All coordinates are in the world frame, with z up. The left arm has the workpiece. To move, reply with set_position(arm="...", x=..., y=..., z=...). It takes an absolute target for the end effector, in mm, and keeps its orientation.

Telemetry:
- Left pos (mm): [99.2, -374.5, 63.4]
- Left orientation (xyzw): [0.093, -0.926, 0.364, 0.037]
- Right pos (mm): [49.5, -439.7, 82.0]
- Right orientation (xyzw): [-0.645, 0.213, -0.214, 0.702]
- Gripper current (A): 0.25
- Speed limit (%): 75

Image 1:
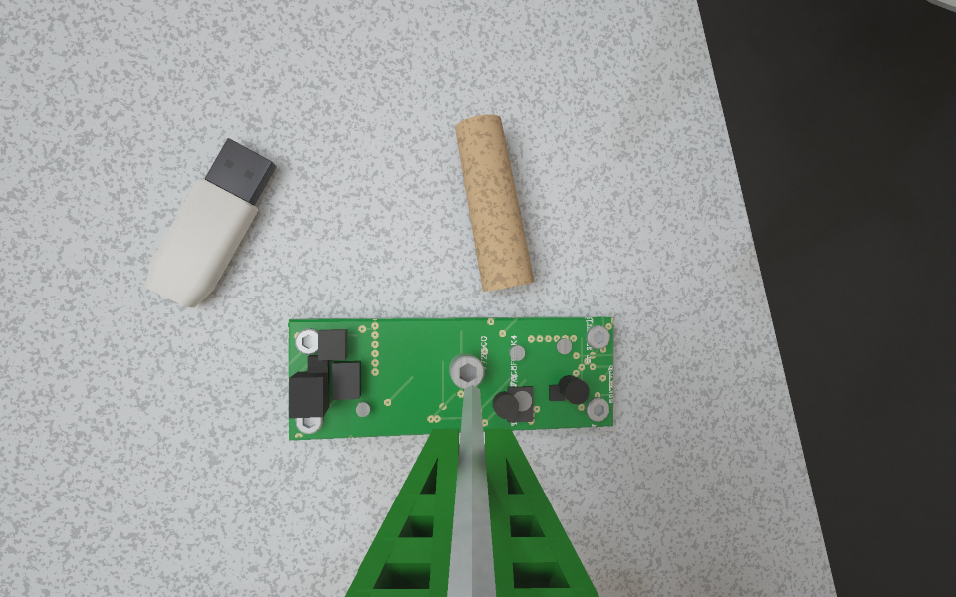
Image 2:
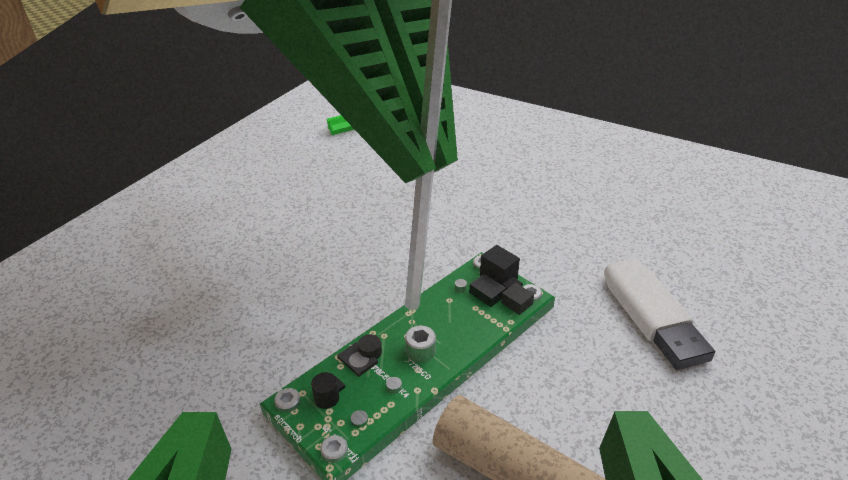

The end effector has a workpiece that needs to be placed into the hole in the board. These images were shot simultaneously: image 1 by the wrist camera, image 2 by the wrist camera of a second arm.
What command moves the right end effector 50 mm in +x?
set_position(arm="right", x=99.5, y=-439.7, z=82.0)
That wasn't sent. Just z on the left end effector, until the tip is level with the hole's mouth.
set_position(arm="left", x=99.2, y=-374.5, z=54.0)
